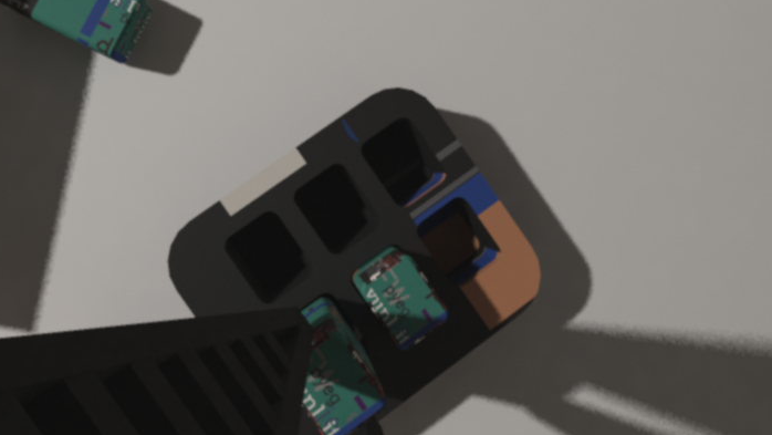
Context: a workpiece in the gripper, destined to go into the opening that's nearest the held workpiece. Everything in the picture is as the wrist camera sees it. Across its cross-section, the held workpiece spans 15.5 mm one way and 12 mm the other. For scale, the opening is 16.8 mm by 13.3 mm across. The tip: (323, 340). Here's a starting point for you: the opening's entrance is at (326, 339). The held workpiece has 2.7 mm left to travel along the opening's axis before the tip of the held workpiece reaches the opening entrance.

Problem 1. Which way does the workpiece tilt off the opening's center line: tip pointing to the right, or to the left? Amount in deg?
0 deg
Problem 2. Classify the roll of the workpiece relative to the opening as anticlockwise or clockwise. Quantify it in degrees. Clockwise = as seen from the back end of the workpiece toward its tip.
0 deg
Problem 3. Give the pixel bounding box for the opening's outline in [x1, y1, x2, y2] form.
[277, 288, 374, 390]
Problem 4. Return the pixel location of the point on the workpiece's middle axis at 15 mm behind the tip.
(328, 362)
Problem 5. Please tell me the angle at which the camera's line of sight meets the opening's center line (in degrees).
15
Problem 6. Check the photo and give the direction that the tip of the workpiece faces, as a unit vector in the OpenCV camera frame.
[-0.09, 0.04, 1.00]
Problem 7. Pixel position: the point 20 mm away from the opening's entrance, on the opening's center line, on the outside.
(333, 368)
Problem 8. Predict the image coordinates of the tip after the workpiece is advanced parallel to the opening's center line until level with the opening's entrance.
(322, 337)
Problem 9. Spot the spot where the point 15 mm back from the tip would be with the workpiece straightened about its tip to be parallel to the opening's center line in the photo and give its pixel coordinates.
(328, 362)
